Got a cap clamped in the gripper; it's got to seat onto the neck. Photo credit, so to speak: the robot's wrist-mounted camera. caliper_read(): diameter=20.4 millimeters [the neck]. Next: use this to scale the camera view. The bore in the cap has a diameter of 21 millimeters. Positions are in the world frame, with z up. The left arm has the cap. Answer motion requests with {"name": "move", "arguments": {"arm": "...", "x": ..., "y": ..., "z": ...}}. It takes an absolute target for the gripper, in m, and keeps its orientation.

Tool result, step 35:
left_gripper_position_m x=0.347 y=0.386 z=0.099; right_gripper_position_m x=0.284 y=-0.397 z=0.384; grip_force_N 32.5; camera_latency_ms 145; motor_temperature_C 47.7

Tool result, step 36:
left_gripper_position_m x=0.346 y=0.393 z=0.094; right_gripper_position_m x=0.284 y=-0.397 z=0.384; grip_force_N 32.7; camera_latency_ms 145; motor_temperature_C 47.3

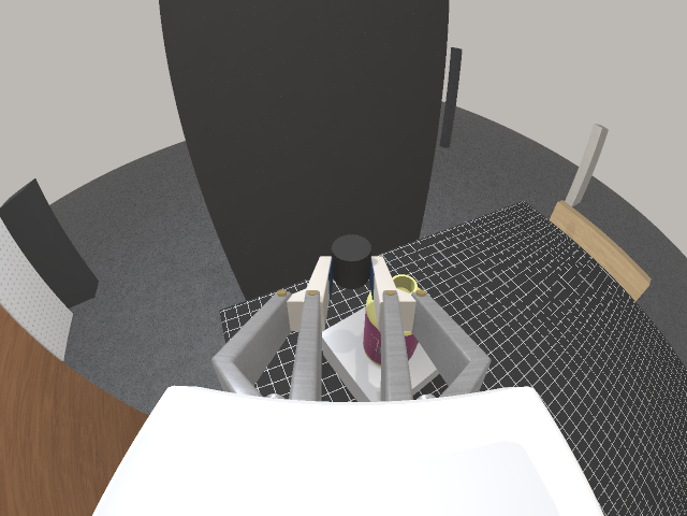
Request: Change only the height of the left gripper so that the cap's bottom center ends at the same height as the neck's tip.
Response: {"name": "move", "arguments": {"arm": "left", "x": 0.346, "y": 0.393, "z": 0.087}}
